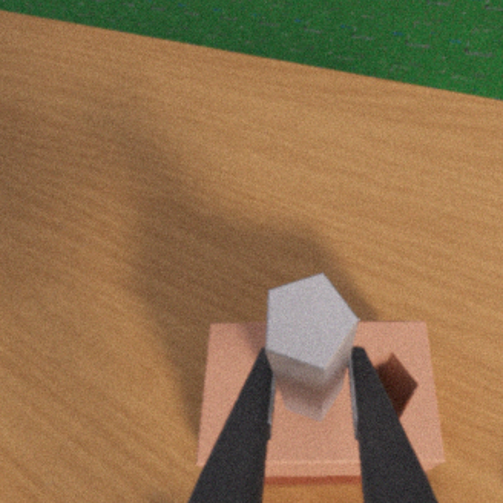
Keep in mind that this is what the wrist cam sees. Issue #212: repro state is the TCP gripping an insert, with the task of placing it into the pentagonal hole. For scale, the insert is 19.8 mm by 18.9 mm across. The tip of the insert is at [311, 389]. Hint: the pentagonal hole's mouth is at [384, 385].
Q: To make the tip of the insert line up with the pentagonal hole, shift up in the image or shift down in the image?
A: Up
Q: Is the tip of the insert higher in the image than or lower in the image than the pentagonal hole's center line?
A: Lower
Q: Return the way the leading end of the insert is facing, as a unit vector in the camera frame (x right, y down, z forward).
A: [0.00, 0.55, 0.83]
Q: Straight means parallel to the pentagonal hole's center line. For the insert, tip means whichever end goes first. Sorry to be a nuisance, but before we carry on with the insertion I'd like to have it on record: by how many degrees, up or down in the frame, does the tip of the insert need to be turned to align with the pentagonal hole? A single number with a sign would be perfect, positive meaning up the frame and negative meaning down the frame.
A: -3°
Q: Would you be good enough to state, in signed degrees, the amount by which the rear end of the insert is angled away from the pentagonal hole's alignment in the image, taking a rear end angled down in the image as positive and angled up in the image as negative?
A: +3°
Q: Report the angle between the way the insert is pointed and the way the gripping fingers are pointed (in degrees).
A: 50°
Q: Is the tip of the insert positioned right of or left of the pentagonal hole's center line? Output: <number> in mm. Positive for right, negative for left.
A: -26
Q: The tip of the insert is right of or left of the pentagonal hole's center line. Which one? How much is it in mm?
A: Left, 26 mm
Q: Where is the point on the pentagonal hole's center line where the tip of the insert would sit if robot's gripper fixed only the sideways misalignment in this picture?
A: [386, 380]
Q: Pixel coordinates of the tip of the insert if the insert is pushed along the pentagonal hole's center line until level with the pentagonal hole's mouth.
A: [311, 393]
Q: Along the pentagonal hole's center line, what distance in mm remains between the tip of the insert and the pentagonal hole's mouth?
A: Hard to tell from nearly end-on: roughly 0 to 14 mm. A side view would settle it.
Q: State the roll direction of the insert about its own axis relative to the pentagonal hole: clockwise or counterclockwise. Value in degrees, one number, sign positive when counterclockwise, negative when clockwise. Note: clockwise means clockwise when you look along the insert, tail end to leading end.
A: -1
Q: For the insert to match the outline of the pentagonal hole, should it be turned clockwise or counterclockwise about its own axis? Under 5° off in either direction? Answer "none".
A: none
